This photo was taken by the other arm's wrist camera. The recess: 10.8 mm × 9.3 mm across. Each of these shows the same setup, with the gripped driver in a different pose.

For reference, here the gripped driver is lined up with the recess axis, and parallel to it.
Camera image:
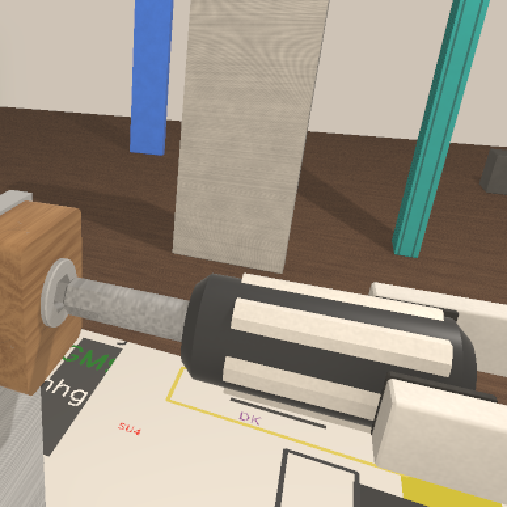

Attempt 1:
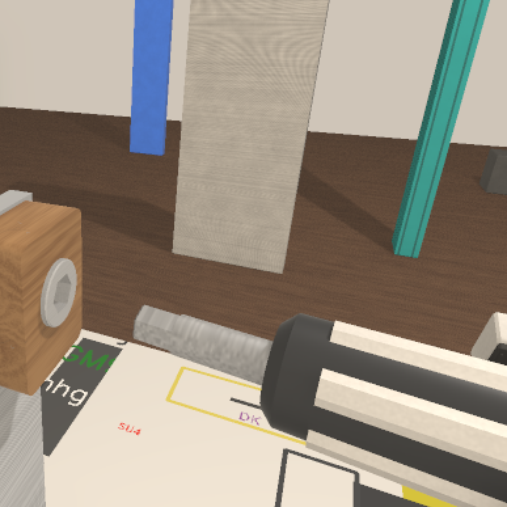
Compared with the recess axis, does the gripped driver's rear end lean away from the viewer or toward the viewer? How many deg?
Toward, 7°
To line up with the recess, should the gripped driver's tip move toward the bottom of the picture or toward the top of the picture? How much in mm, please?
Up, 3 mm
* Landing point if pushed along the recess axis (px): (62,303)

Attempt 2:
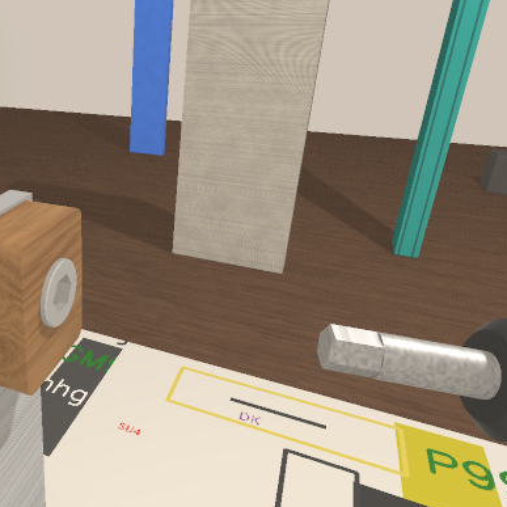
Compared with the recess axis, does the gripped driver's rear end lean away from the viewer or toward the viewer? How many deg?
Away, 14°
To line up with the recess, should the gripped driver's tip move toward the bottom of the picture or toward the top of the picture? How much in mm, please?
Down, 2 mm
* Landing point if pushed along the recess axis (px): (64,287)

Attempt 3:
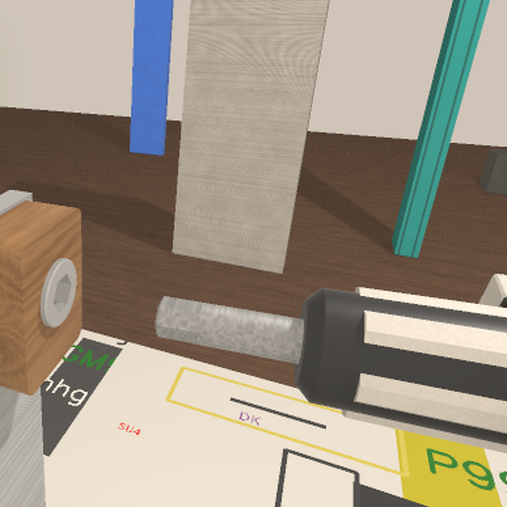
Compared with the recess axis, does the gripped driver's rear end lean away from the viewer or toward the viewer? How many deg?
Away, 3°
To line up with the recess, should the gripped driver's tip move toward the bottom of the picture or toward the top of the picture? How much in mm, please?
0 mm
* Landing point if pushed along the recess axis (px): (62,293)
